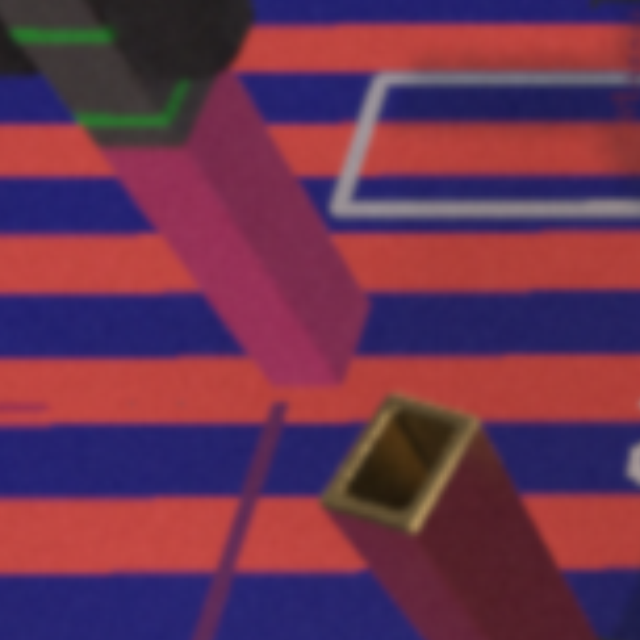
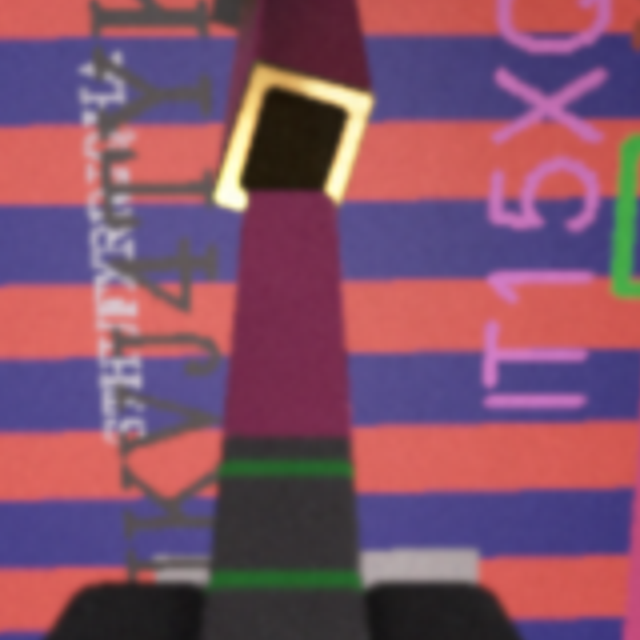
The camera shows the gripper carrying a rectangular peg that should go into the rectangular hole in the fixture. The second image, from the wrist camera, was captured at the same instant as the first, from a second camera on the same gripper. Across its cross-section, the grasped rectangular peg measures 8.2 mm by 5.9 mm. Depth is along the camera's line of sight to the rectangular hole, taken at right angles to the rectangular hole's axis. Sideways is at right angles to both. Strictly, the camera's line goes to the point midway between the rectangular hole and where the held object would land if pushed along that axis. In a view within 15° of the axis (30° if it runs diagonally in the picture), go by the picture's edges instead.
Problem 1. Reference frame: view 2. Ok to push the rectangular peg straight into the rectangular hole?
Not yet. Roll the rectangular peg 15.7° clockwise, as seen from its rear end. Then slide it straight in.
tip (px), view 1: [322, 344]
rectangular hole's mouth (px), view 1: [398, 458]
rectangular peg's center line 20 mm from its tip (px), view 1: [225, 196]
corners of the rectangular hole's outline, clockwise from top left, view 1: [392, 406], [457, 425], [405, 513], [338, 492]
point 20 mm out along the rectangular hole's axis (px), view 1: [323, 343]
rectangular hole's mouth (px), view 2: [293, 149]
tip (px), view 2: [289, 249]
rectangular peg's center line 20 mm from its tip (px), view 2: [287, 400]
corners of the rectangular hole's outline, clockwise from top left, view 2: [267, 83], [352, 107], [318, 213], [234, 191]
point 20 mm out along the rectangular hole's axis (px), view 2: [292, 251]
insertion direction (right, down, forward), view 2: [-0.04, -0.36, 0.93]
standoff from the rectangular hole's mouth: 20 mm
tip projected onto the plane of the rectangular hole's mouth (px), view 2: [290, 149]
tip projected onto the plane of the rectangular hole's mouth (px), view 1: [397, 458]
